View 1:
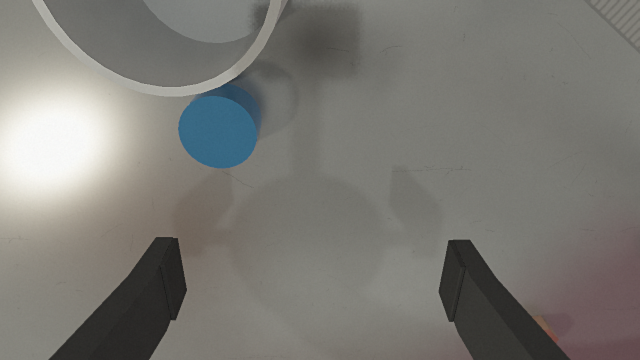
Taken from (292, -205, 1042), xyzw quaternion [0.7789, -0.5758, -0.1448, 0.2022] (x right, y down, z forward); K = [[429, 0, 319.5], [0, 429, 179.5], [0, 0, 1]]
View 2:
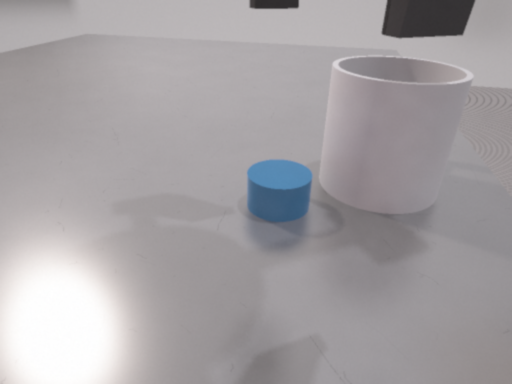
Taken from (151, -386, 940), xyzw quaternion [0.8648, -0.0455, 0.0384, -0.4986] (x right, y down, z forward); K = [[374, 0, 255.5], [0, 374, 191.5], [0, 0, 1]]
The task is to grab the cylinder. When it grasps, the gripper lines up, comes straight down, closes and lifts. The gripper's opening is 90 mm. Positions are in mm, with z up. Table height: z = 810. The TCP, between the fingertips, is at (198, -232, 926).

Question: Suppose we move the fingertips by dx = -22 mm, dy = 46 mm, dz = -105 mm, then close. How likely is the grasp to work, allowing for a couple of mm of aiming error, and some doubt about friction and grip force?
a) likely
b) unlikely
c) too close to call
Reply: c

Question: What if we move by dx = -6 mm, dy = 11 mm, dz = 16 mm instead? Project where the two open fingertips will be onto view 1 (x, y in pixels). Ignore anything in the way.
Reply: (131, 303) and (415, 305)

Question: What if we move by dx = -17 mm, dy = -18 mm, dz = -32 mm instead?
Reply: (239, 255) and (445, 257)

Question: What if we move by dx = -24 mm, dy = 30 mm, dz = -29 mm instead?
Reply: (123, 245) and (336, 247)
